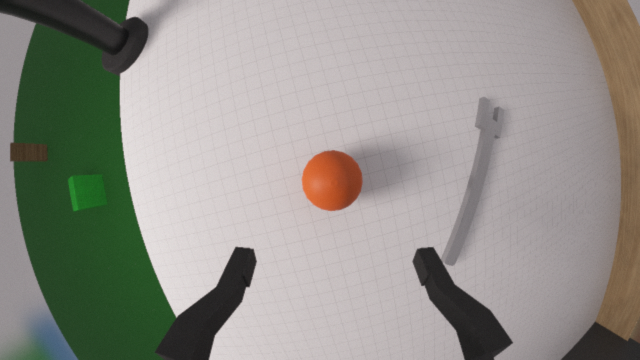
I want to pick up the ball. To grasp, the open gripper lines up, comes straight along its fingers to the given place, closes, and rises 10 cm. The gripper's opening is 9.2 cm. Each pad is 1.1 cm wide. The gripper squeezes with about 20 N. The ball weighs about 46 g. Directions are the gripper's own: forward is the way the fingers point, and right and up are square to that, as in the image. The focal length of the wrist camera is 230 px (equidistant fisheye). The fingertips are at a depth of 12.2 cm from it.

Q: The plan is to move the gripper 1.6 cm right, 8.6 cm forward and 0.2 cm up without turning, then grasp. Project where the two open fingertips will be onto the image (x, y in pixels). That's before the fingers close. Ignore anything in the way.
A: (297, 180) and (400, 182)

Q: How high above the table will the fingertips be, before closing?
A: 2.8 cm

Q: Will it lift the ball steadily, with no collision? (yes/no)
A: yes

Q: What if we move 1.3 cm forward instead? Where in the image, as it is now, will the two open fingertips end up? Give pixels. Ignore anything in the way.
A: (260, 240) and (408, 240)

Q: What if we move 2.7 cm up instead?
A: (247, 217) and (426, 218)

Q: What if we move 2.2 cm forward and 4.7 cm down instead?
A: (271, 276) and (390, 276)

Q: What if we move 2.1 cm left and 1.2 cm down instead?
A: (227, 265) and (377, 270)

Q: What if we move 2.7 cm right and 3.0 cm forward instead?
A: (305, 224) and (435, 222)

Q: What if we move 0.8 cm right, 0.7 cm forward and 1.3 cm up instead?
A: (269, 230) and (428, 230)

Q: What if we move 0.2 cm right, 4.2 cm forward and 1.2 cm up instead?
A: (269, 198) and (402, 199)
